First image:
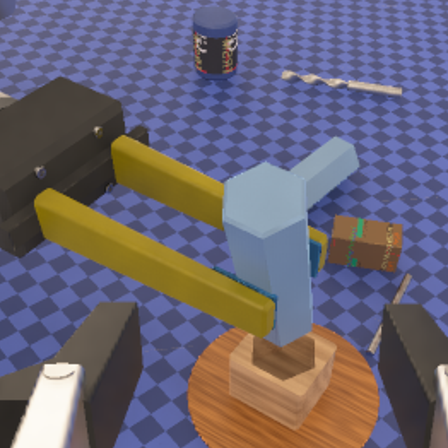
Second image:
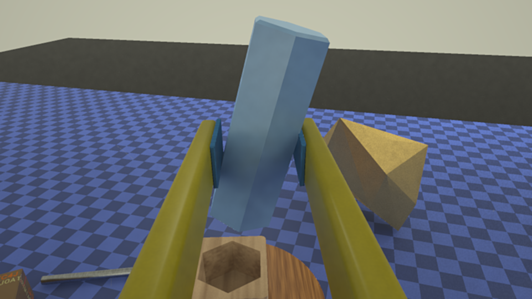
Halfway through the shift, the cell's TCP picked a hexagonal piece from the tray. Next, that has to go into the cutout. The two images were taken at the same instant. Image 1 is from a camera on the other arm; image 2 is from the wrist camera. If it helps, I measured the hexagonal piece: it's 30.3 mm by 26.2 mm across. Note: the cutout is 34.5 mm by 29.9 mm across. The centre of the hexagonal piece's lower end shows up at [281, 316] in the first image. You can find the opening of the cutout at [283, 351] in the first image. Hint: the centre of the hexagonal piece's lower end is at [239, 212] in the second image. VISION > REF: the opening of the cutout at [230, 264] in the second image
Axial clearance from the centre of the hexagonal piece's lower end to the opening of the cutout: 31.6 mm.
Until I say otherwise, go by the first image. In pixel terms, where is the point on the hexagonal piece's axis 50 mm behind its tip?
[272, 253]
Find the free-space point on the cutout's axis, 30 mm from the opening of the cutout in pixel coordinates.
[288, 310]
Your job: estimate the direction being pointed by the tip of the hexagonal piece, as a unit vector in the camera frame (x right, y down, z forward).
[0.07, 0.41, 0.91]
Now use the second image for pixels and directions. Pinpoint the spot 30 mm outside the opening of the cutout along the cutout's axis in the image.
[226, 215]
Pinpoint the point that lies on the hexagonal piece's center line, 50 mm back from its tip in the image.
[268, 111]
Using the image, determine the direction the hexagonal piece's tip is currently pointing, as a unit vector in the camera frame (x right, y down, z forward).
[-0.26, 0.87, 0.42]
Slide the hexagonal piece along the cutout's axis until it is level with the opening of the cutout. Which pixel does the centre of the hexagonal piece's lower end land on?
[242, 263]
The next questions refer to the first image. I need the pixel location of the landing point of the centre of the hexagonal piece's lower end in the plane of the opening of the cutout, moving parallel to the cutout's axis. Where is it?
[277, 360]
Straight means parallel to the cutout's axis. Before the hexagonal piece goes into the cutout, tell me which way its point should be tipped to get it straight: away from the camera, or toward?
Toward
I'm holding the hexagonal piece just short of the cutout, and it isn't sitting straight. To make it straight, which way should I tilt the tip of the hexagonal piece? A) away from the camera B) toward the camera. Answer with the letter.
B
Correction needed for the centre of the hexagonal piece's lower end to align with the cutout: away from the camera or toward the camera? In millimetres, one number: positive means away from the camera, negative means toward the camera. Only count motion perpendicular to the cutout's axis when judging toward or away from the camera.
6
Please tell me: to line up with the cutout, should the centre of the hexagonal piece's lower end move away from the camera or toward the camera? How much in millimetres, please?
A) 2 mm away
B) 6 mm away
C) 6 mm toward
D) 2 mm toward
B
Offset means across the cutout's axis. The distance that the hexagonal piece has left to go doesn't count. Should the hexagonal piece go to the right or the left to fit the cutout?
It should go to the right.
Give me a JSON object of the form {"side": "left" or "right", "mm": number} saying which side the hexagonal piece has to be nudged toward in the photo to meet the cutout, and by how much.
{"side": "right", "mm": 2}
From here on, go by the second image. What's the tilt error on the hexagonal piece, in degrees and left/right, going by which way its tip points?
15° left
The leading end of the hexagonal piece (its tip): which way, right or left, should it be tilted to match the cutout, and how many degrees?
Right, 15°
